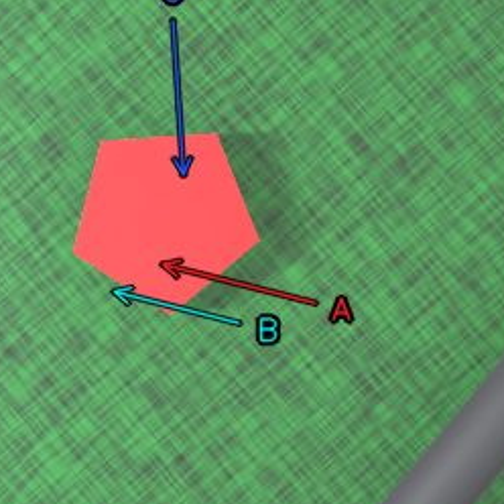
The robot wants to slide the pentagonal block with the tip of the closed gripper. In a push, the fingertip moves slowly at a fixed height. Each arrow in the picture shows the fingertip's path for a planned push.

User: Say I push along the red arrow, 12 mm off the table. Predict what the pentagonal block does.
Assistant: It slides, and turns clockwise by about 25° (seen from above).
